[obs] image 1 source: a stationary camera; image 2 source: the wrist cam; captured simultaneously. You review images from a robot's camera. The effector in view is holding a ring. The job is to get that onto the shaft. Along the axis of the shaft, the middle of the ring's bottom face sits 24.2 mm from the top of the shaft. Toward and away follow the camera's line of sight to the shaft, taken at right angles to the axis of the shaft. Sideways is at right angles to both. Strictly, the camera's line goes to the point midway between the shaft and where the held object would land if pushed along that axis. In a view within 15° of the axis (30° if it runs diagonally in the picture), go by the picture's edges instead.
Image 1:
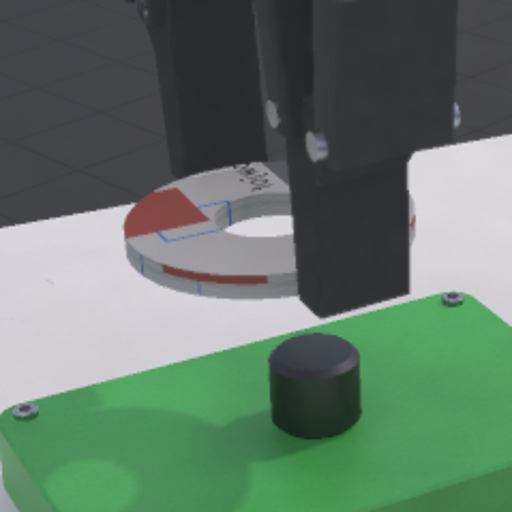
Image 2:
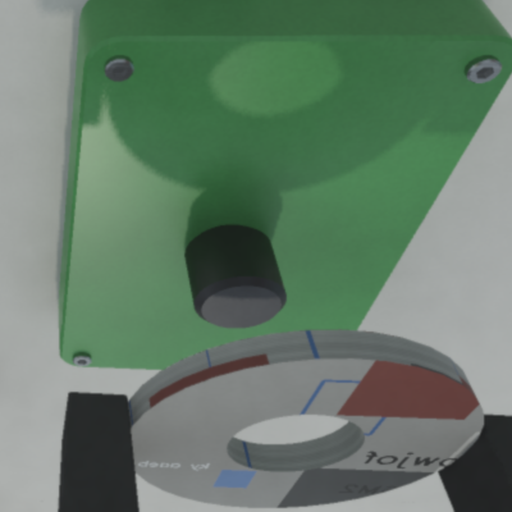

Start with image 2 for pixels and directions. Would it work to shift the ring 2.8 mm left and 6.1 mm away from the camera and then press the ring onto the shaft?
Yes. It's already straight, so go ahead.
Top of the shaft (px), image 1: [313, 351]
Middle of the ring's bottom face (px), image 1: [272, 237]
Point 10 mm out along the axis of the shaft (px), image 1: [311, 302]
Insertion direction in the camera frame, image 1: [0.00, 0.93, 0.37]
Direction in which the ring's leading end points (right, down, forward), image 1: [0.02, 0.93, 0.35]
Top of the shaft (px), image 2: [241, 308]
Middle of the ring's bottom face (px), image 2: [286, 416]
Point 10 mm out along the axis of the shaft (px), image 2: [252, 356]
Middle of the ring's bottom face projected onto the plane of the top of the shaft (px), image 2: [252, 287]
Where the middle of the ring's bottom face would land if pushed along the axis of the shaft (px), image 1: [278, 358]
